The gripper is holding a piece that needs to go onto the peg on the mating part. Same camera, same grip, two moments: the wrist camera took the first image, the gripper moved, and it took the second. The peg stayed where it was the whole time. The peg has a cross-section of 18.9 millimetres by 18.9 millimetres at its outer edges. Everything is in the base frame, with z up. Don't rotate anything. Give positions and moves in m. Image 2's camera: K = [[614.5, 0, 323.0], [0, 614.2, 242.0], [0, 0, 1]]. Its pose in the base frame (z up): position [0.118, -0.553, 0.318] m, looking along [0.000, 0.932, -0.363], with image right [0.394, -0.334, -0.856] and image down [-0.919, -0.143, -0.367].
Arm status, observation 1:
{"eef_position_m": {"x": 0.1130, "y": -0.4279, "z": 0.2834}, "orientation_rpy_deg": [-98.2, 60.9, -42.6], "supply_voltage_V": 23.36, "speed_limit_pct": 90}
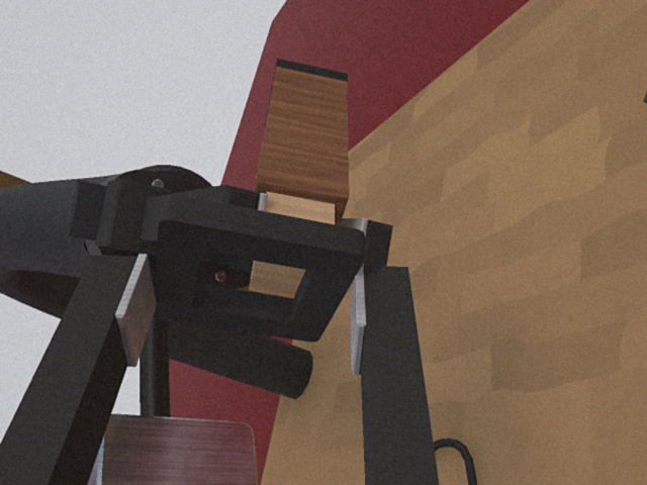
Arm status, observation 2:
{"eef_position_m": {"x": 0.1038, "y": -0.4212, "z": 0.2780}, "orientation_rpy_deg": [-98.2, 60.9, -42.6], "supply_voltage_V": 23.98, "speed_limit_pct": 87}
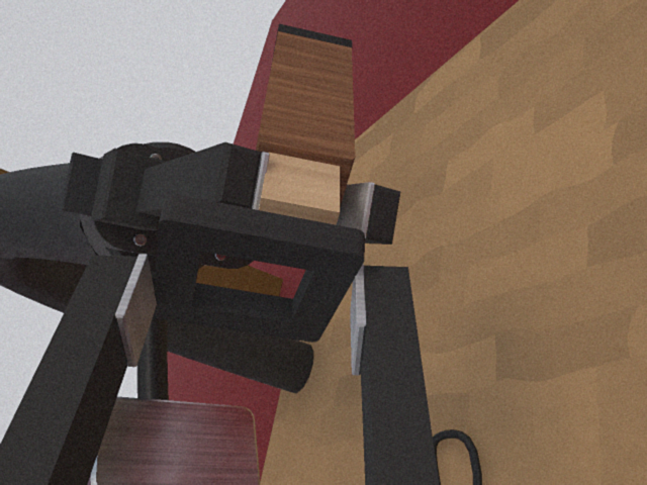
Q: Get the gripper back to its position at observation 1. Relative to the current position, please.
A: {"x": 0.0092, "y": -0.0067, "z": 0.0054}
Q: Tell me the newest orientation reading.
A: [-98.2, 60.9, -42.6]
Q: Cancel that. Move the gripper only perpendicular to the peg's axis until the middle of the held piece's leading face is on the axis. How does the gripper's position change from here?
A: {"x": 0.0016, "y": -0.0018, "z": -0.0083}
